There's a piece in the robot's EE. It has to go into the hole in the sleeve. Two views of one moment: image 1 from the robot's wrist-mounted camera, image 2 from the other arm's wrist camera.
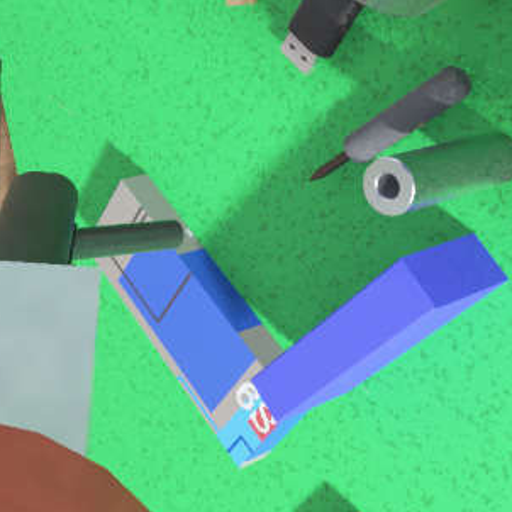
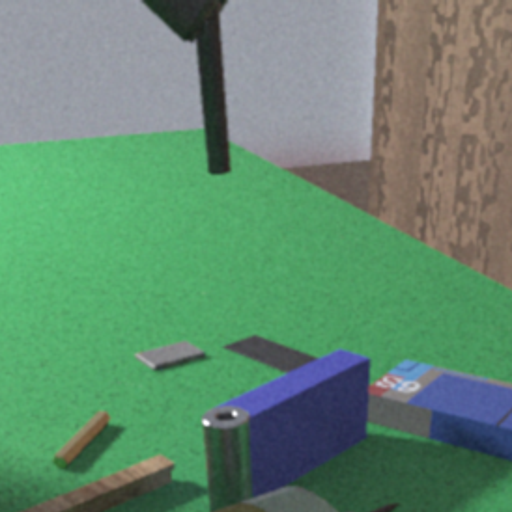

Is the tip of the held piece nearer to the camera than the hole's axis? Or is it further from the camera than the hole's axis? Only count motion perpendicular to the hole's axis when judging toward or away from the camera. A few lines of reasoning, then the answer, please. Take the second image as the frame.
The second image: tip at (219, 171), hole at (225, 415)
The first image: tip at (173, 234), hole at (387, 186)
Let g be the gap along the axis, d the offset away from the second image's camera, and s the offset to the right in the second image
s ≈ 2.4 mm
In the second image it looks 65.7 mm out along the axis: 0.9 g + 0.44 d = 65.7
In the first image it looks -2.0 mm across the axis (down is positive): 0.94 d - 0.34 s = -2.0
Solving: g = 73.6 mm, d = -1.3 mm
=> Nearer
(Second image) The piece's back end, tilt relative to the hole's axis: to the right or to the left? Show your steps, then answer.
Tip at (219, 171)
30 mm back along its center line: (208, 42)
If it were straight, that would be at (212, 40)
The difference has a component of 3.7 px to the left
At about 4.04 px/mm, that's 3.7 / 4.04 = 0.9 mm
Its back end leans asin(0.9 / 30) = 2° that way, so its tip points to the right
=> Left
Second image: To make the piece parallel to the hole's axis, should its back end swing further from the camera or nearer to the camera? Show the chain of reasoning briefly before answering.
If it were straight, the piece would be seen about 80° from end-on
It's seen about 73° from end-on
Its back end leans 80 - 73 = 7° nearer to the camera, so its tip points further from the camera
=> Further
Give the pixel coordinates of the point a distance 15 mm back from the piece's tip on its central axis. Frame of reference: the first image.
(122, 239)
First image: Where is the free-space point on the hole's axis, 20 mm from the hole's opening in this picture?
(338, 199)
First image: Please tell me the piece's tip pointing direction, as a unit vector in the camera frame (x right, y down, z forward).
[0.78, -0.05, 0.62]
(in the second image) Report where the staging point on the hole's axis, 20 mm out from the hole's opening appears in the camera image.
(222, 357)
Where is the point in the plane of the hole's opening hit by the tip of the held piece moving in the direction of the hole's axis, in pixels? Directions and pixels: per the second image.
(233, 417)
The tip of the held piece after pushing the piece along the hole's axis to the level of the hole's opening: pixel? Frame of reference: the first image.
(379, 180)
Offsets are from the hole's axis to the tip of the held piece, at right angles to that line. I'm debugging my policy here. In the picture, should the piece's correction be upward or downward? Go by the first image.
Downward
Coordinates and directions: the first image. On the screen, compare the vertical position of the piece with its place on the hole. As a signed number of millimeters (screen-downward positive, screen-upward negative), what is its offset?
-2.0 mm
